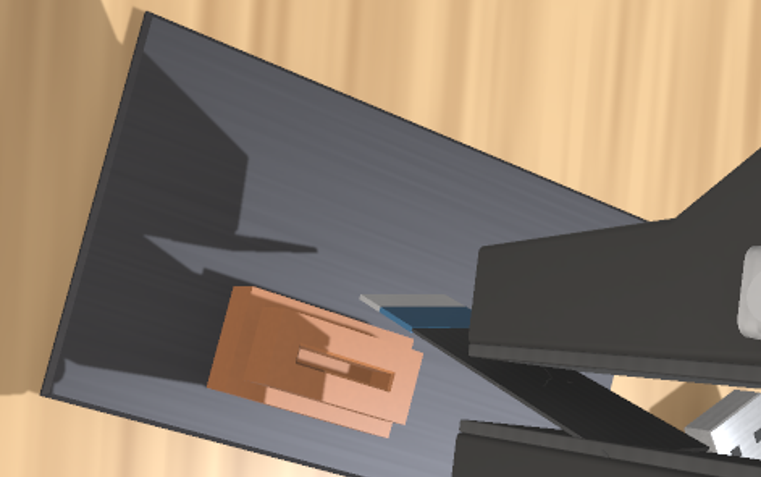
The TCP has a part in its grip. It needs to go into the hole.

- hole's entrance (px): (346, 368)
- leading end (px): (402, 296)
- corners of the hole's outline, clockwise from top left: (302, 345), (392, 374), (388, 389), (298, 361)
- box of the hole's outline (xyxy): [298, 345, 392, 389]
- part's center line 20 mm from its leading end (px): (519, 367)
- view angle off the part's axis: 43 degrees
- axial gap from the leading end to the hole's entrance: 2.1 mm
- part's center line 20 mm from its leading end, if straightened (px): (528, 301)
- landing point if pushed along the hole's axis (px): (391, 296)
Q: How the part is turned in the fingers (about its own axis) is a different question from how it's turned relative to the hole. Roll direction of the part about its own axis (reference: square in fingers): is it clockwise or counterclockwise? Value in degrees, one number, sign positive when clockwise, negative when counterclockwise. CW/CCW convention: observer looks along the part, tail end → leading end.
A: -8
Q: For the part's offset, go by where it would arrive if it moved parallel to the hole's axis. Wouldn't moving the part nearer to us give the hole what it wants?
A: Yes
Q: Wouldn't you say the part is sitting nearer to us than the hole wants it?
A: No
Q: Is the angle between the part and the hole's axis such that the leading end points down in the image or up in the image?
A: up
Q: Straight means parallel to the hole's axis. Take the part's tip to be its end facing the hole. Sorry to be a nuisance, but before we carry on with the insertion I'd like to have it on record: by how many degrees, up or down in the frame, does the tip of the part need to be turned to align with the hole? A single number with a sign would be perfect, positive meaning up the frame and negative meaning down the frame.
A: -20°
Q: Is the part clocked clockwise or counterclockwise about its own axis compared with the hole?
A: counterclockwise
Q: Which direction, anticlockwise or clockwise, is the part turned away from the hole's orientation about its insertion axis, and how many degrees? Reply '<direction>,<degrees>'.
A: anticlockwise,16
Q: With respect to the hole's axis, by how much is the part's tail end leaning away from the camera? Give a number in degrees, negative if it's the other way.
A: 2
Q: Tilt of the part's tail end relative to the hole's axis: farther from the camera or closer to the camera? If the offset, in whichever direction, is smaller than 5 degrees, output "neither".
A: neither
